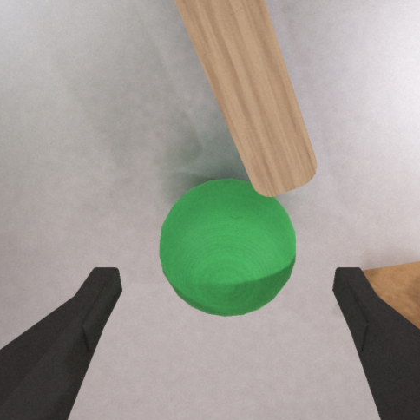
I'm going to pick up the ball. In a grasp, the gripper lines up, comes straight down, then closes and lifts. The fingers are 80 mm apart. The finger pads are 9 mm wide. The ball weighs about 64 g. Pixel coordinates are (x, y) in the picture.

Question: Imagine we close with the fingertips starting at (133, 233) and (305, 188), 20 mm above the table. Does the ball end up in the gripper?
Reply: Yes
